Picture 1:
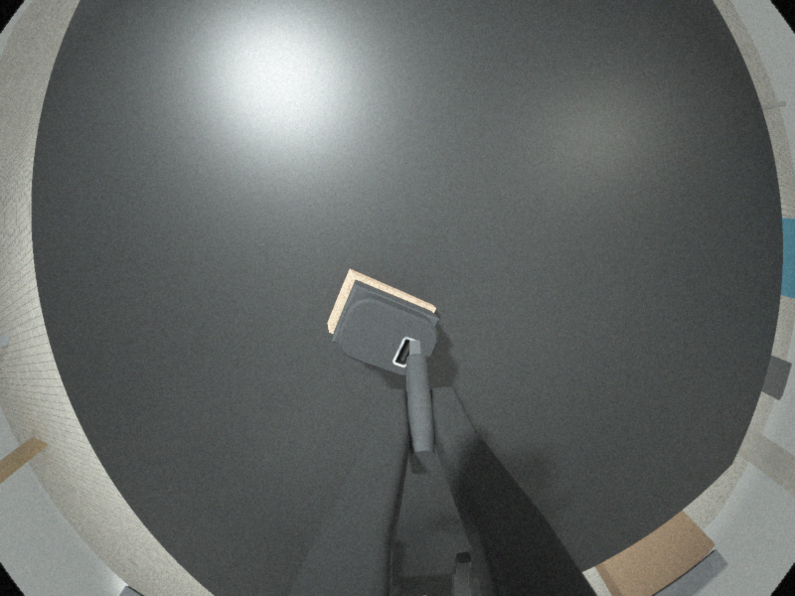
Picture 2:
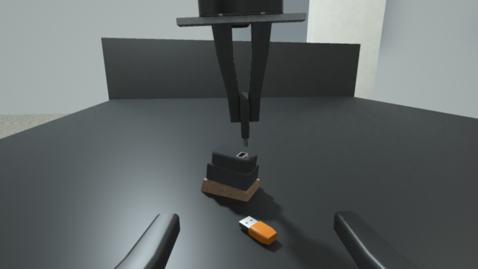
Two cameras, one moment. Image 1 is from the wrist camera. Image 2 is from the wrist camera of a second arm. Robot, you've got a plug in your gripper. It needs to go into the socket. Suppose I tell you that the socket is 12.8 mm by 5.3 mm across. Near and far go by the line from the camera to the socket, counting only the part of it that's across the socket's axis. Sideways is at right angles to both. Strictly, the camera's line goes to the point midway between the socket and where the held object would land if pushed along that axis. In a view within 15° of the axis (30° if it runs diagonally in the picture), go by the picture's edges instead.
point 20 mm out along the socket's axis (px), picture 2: (244, 136)
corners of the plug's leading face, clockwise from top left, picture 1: (409, 340), (420, 339), (419, 361), (409, 361)
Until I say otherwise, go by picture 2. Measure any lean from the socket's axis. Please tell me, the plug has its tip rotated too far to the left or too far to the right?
Too far to the right.
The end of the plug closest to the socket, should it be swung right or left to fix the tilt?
It should be swung left.
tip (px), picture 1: (414, 350)
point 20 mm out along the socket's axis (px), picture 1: (413, 371)
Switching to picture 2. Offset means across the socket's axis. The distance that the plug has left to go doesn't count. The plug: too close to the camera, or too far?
Too far
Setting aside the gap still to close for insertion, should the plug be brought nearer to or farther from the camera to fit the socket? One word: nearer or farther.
nearer
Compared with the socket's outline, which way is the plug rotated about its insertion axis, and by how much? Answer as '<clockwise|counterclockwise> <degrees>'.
counterclockwise 26.5
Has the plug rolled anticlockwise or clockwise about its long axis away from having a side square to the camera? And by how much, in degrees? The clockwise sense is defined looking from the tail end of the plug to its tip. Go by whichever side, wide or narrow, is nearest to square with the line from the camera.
Can't tell exactly from this view: probably between 20.0° clockwise and 21.0° anticlockwise. A closer look or another angle would help.
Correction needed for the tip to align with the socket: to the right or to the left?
left
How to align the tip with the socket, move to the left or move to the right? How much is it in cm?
left, 0.19 cm
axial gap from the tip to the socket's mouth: 1.08 cm
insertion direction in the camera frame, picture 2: [-0.10, 0.95, 0.29]
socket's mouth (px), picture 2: (242, 154)
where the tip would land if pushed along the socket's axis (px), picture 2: (244, 153)
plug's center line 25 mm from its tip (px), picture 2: (244, 122)
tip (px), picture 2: (245, 143)
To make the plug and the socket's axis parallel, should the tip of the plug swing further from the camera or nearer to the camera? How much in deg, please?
nearer, 17.9°
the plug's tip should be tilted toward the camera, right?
yes
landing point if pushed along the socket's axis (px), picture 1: (410, 341)
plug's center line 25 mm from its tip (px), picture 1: (417, 394)
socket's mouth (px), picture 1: (405, 352)
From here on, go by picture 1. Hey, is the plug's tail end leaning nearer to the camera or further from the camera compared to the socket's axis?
further
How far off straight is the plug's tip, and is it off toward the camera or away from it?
13.3°, toward the camera
